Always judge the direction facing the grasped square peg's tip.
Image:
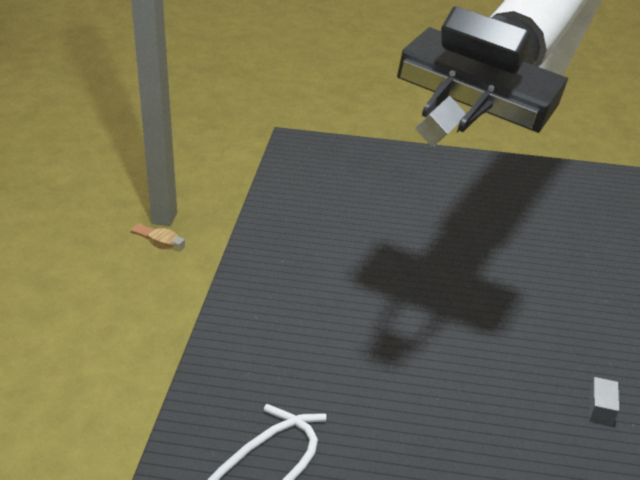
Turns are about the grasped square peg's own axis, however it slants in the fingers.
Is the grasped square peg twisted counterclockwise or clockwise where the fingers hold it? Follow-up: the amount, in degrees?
clockwise, 29°
